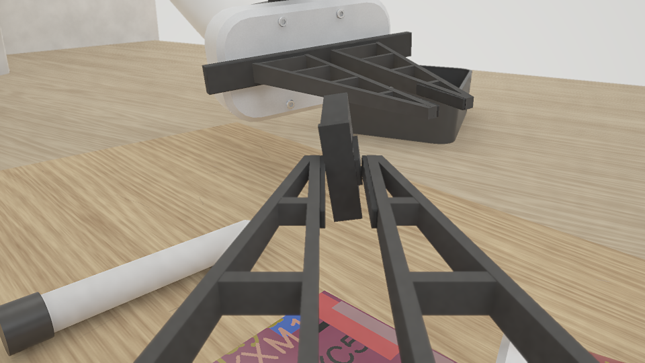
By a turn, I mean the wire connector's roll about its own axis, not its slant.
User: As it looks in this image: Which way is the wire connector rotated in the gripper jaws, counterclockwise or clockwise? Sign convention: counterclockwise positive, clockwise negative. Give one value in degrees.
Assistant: +9.0

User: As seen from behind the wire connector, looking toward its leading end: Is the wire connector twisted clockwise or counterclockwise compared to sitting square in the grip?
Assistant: counterclockwise

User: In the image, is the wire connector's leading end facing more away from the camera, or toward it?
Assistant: away

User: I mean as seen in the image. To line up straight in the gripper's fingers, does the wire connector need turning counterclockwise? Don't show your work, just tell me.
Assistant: no

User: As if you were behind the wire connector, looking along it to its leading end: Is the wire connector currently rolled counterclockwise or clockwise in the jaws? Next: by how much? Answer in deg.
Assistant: 9.0 degrees counterclockwise
